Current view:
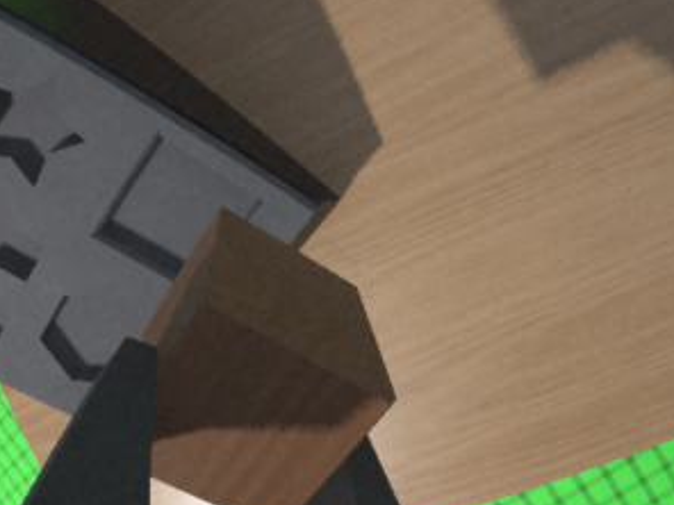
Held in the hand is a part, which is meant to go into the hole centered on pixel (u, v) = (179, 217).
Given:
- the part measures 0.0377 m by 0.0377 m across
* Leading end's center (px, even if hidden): (248, 307)
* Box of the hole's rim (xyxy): [97, 137, 263, 290]
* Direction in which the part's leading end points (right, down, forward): [-0.07, -0.49, 0.87]
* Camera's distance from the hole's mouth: 24.0 cm
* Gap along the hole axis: 88.1 mm
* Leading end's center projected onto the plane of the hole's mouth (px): (238, 181)
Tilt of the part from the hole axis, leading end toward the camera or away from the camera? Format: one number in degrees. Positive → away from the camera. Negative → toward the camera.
6
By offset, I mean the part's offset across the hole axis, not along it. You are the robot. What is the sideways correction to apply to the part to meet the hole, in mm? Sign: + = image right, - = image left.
-21.2 mm
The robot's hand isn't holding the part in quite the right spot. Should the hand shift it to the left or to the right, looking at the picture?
It should shift it to the left.
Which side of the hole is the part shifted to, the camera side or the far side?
The camera side, 15.4 mm.
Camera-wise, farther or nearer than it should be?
Nearer
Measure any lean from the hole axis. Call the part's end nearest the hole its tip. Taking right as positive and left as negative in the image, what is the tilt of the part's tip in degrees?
3°
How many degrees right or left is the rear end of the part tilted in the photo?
3° left.
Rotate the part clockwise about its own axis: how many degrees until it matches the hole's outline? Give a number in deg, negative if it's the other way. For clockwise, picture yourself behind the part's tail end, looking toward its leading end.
3
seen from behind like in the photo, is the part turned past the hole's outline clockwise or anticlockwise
anticlockwise
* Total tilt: 7°
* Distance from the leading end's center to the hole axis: 26.2 mm
